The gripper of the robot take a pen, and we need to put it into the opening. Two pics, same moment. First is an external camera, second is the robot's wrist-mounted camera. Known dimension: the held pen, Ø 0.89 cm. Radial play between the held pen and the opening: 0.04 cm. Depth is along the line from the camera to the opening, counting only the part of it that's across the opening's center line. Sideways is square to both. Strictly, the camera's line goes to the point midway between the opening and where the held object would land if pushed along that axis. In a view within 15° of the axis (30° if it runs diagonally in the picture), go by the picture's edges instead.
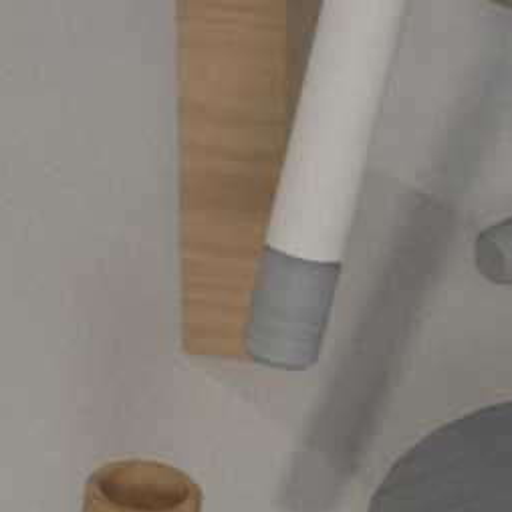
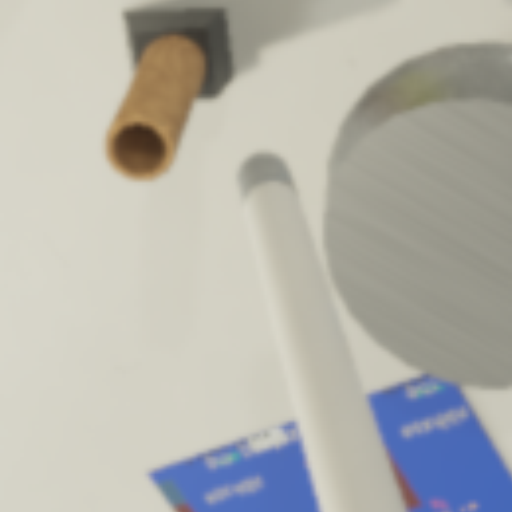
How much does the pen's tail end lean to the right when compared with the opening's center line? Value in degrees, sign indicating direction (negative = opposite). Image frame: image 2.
+11
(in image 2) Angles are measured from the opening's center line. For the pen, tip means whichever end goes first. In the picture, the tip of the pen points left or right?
left
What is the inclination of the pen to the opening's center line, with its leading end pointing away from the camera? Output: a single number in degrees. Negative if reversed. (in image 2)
+4
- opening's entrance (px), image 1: (144,487)
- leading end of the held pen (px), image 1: (276,359)
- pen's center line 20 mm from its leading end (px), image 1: (319,187)
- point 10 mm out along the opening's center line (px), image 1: (153,406)
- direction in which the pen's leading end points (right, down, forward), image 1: [-0.21, 0.90, 0.37]
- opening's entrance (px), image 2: (139,149)
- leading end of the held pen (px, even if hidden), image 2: (262,173)
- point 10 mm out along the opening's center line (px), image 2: (129,173)
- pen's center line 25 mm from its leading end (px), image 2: (282,241)
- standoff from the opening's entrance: 8.1 mm
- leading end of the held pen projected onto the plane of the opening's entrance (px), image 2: (266,153)
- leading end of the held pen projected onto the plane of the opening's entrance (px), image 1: (267,422)
